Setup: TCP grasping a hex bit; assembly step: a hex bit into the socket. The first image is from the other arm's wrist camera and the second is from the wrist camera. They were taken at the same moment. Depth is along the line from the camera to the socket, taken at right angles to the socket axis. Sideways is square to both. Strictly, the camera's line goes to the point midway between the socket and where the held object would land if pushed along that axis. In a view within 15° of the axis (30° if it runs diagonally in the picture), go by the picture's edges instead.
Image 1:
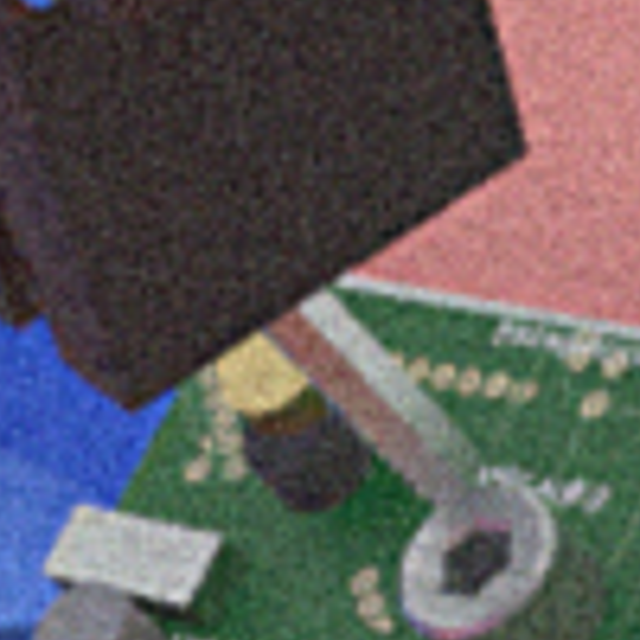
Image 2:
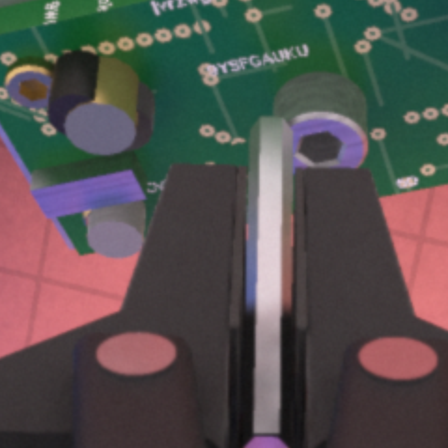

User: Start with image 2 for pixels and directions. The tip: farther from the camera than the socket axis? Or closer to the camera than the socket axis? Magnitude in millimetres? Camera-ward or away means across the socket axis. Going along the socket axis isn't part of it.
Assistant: closer, 2.7 mm
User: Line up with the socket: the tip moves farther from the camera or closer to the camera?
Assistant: farther
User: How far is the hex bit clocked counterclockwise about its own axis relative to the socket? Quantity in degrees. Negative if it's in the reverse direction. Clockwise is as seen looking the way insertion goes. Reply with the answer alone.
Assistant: -17.5
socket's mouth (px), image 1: [471, 557]
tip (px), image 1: [451, 477]
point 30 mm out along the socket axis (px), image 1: [124, 199]
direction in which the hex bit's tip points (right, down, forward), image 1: [0.46, 0.42, 0.79]
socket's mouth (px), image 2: [320, 150]
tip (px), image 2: [271, 128]
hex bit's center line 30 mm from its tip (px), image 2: [267, 401]
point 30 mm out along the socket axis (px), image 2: [323, 420]
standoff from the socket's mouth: 0.2 mm
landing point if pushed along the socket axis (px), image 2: [271, 127]
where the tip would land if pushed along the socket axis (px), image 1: [453, 478]
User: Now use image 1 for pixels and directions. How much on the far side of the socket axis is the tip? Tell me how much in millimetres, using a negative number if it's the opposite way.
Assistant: 4.8
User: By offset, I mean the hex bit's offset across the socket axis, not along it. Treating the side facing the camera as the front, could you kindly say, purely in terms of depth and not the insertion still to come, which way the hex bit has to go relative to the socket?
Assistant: Toward the front
